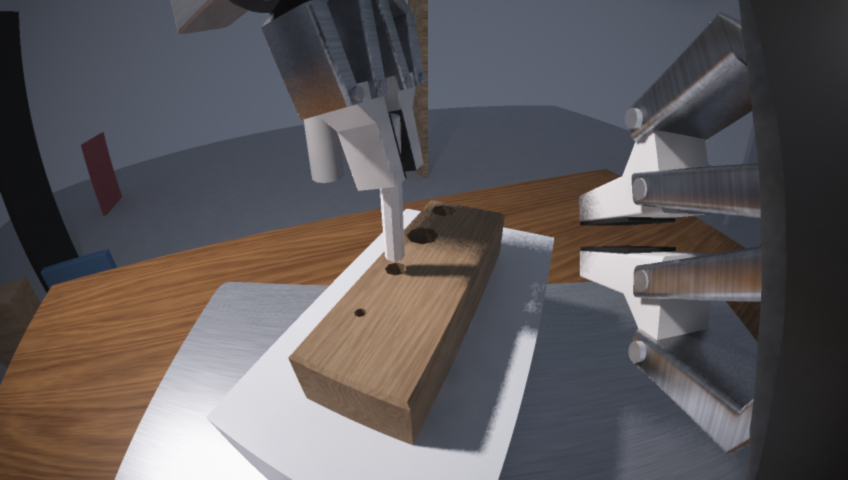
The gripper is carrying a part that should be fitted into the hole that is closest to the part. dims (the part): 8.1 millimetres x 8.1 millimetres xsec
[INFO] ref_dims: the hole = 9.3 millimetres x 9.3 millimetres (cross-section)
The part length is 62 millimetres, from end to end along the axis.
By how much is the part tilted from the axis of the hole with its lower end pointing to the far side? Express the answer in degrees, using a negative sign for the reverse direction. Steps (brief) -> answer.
Lower end at [395, 257]
30 mm back along its center line: [391, 195]
If it were straight, that would be at [391, 195]
The difference has a component of 0.0 px to the near side
At about 1.04 px/mm, that's 0.0 / 1.04 = 0.0 mm
Its rear end leans asin(0.0 / 30) = 0° that way
Answer: 0
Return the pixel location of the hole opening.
[395, 268]
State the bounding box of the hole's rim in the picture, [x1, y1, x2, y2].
[385, 262, 406, 275]
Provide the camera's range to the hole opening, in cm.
15.7 cm
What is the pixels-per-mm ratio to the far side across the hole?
1.3
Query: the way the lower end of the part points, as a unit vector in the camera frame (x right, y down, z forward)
[0.00, 0.86, 0.52]
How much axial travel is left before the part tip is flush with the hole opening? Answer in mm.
7.2 mm
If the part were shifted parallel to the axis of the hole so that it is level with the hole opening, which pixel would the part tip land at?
[395, 270]
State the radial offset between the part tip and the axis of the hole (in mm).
1.0 mm
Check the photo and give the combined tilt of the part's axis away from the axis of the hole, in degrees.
0°
